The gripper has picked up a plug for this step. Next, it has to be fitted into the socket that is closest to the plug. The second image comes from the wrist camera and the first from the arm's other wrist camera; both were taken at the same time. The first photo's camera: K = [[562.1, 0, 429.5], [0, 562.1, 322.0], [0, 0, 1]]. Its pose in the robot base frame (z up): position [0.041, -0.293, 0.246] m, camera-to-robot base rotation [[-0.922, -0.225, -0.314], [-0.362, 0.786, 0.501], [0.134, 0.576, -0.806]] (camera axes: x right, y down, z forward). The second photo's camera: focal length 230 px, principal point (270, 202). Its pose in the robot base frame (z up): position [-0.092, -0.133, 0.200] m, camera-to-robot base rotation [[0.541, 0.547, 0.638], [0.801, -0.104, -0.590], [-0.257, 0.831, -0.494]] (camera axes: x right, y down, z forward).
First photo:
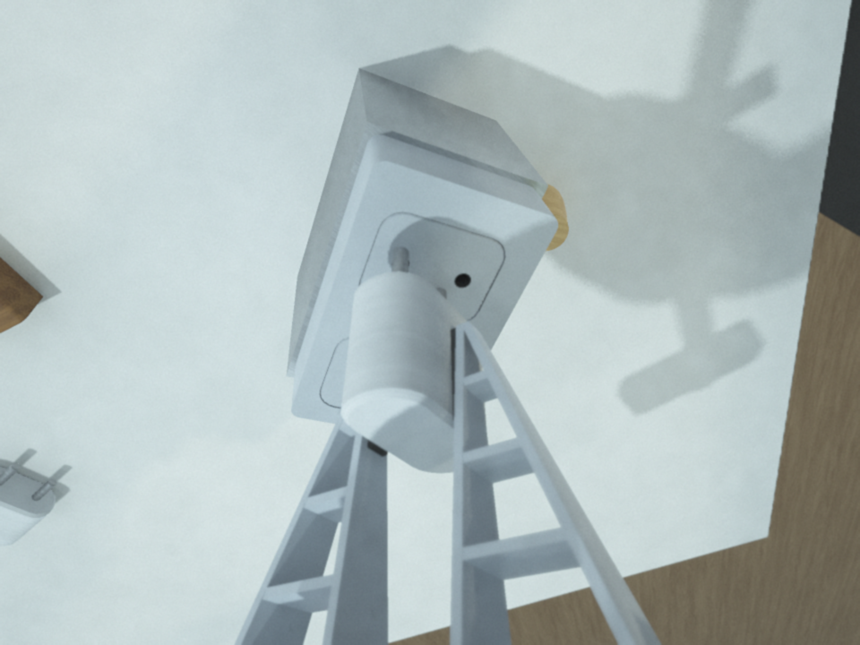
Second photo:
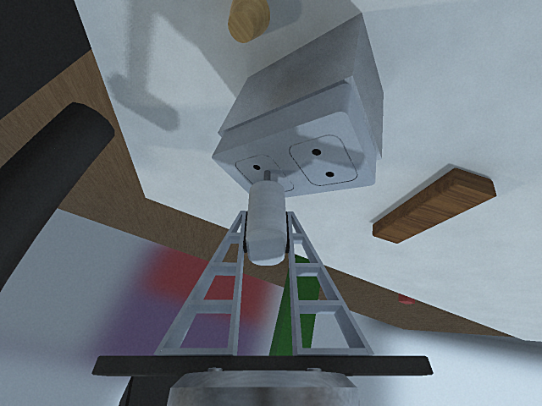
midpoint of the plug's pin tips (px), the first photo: (420, 272)
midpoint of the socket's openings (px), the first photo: (432, 272)
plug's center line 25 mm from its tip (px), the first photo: (419, 344)
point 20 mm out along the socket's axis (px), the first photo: (443, 312)
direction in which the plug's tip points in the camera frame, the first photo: [0.00, -0.78, 0.63]
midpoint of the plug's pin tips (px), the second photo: (267, 182)
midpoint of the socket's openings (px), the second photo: (265, 176)
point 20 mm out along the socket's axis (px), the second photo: (256, 201)
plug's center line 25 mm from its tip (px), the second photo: (266, 212)
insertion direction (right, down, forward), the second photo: [0.26, -0.83, 0.49]
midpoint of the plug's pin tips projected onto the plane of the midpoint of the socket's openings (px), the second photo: (268, 180)
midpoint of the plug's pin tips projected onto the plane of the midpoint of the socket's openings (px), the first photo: (419, 268)
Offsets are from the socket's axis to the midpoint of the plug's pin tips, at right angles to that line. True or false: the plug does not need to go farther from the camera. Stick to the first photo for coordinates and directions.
False
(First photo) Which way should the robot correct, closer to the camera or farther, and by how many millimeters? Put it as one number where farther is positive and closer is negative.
+2 mm
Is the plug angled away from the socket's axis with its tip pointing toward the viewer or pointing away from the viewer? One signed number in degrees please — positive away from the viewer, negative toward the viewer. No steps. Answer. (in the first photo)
-14
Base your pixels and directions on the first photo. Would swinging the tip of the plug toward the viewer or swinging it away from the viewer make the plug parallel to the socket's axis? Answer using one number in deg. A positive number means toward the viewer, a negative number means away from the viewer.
-14
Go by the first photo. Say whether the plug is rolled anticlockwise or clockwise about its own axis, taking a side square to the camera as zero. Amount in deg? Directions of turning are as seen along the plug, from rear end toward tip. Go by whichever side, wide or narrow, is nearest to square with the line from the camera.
35 degrees anticlockwise
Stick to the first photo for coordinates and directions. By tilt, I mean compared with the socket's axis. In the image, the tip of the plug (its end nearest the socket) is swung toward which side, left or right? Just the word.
right
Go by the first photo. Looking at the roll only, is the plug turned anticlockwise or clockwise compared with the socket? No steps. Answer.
clockwise
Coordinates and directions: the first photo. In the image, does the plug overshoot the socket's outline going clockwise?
Yes.
